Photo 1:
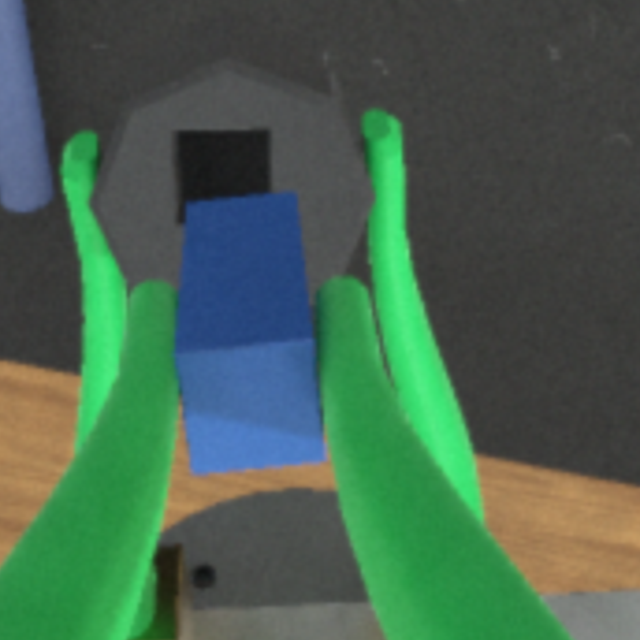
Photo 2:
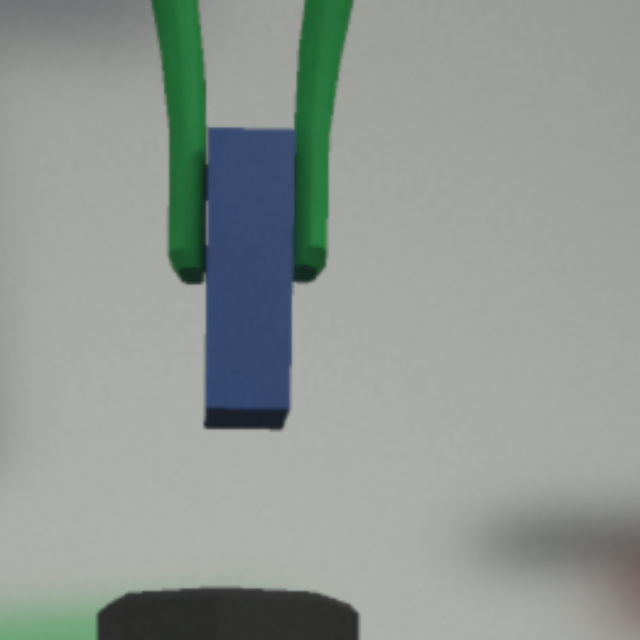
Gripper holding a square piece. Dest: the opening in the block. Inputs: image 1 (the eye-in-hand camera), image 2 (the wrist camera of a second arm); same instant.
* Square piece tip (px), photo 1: (247, 246)
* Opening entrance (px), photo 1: (222, 177)
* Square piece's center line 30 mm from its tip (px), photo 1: (250, 374)
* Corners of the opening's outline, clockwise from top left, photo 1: (172, 131), (269, 129), (270, 222), (175, 224)
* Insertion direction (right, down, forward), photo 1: [0.04, -0.31, 0.95]
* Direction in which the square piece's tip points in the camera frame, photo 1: [0.02, -0.37, 0.93]
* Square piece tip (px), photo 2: (245, 420)
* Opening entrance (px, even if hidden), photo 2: (221, 606)
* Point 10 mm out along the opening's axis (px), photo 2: (221, 534)
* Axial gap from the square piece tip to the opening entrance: 25.7 mm
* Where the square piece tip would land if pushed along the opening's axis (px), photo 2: (244, 606)
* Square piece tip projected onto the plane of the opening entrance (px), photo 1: (248, 183)

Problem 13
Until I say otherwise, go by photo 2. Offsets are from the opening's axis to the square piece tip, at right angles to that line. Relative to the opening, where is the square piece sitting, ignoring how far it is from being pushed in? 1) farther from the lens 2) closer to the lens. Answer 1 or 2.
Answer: 2

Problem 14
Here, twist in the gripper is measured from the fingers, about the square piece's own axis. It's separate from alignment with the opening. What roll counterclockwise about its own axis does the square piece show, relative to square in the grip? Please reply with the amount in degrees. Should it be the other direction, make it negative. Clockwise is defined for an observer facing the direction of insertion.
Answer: +5

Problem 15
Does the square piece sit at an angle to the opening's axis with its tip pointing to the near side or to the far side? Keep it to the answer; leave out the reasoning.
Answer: Far side

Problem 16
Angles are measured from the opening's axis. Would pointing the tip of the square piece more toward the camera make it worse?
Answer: No

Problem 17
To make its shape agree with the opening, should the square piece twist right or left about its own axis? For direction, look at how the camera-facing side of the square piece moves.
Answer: Left

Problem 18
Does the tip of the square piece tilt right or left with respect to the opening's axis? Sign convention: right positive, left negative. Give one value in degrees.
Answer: 0

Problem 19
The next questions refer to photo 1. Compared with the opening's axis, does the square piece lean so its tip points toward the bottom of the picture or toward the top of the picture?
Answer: Up

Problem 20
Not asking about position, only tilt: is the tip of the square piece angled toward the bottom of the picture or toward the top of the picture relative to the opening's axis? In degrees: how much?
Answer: Up, 4°
